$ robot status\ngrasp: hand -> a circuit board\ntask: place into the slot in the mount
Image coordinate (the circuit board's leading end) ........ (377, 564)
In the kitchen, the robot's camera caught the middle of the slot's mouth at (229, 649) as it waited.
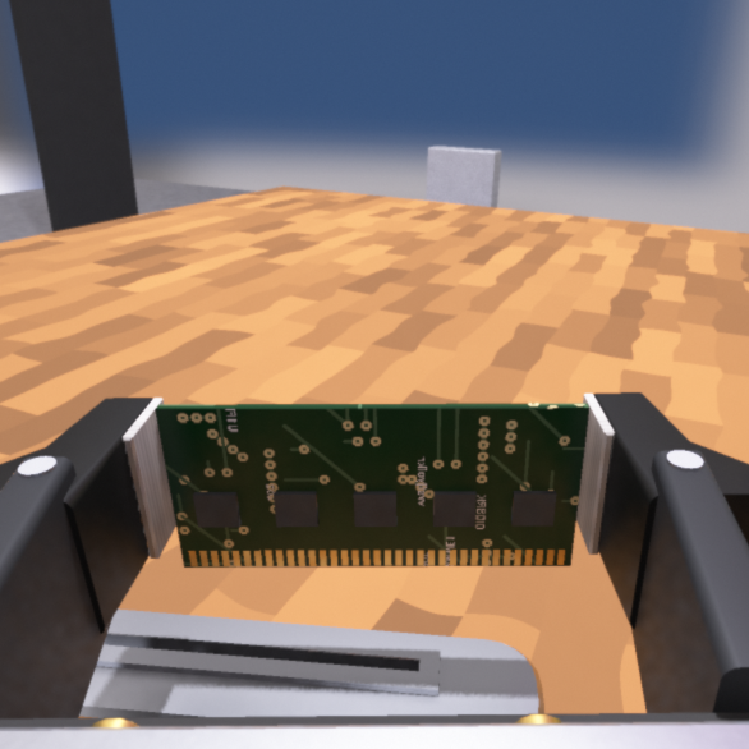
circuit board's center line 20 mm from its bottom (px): (374, 473)
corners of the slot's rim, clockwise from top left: (51, 628), (416, 659), (415, 670), (43, 638)
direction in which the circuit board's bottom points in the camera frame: [0.00, 0.91, 0.42]
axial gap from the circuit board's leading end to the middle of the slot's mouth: 18.0 mm
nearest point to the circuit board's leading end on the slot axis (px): (221, 574)
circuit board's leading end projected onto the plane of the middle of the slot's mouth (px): (376, 637)
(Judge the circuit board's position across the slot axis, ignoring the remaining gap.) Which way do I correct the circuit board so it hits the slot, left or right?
left
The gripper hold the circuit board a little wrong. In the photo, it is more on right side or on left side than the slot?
Right side
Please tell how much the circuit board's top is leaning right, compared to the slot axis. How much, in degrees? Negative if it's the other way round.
-2
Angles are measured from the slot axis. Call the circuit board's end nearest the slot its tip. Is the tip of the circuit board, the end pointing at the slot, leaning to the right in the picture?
Yes
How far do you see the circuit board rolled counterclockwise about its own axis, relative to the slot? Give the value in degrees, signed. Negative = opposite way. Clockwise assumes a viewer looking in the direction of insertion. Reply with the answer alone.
+4
